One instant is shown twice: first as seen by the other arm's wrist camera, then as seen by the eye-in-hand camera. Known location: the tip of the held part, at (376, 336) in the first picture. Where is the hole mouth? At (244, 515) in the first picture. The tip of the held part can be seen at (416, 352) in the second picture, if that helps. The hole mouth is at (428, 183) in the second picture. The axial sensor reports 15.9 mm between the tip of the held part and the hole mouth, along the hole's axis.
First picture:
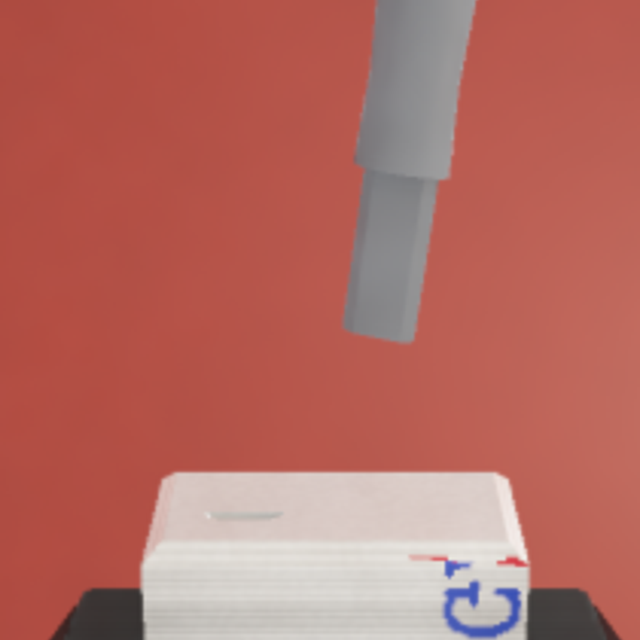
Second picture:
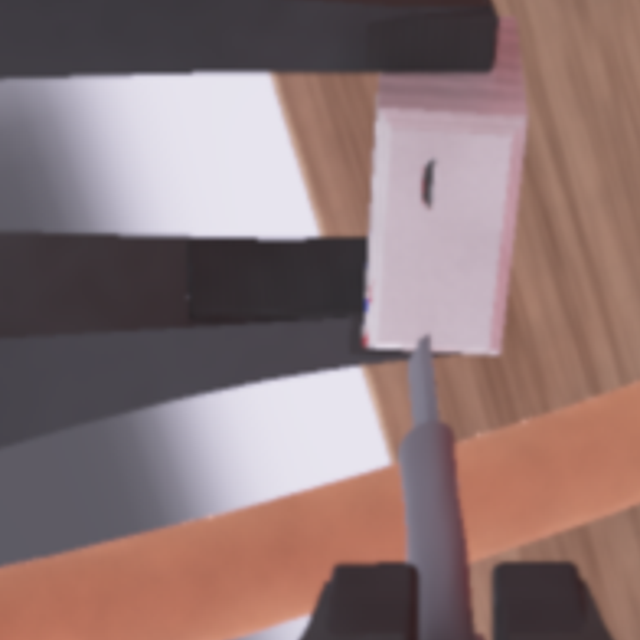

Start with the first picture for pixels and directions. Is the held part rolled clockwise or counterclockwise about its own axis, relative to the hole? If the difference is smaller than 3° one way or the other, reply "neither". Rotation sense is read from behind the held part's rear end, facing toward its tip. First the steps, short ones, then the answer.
Across its tip, its midline runs from (342, 329) to (411, 343)
Matched to the hole, that would run from (341, 332) to (411, 341)
So it's rolled about 15° clockwise
So: Clockwise
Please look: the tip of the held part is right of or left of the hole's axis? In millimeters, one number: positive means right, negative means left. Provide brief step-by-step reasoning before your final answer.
Tip at (376, 336), hole at (244, 515)
Gap along the axis ≈ 15.9 mm
Pushed straight in, it lands at (374, 518)
Its miss has a component of 130.4 px right
Scale that way ≈ 12.14 px/mm
Offset = 130.4 / 12.14 = 10.7 mm
So: +10.7
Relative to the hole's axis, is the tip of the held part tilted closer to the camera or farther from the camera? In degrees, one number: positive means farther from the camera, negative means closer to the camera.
-5
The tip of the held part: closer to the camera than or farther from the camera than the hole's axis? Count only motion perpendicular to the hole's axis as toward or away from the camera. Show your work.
The first picture: tip at (376, 336), hole at (244, 515)
The second picture: tip at (416, 352), hole at (428, 183)
Let g be the gap along the axis, d the offset away from the first picture's camera, and s the offset to the right in the first picture
s ≈ 10.7 mm
In the first picture it looks 13.7 mm out along the axis: 0.89 g + 0.45 d - 0.02 s = 13.7
In the second picture it looks -1.2 mm across the axis (right is positive): 1.0 d - 0.06 s = -1.2
Solving: g = 15.9 mm, d = -0.6 mm
So: Closer
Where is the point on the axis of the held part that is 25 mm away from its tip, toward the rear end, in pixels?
(423, 12)
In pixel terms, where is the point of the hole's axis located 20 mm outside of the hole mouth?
(238, 285)
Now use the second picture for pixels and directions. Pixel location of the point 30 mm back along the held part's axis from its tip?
(440, 586)
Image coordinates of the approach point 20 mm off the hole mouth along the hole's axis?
(428, 287)
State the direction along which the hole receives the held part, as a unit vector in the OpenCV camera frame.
[-0.01, -0.55, 0.84]
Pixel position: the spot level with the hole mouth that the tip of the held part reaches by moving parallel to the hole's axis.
(417, 267)
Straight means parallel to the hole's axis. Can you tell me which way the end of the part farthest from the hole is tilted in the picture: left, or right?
Right
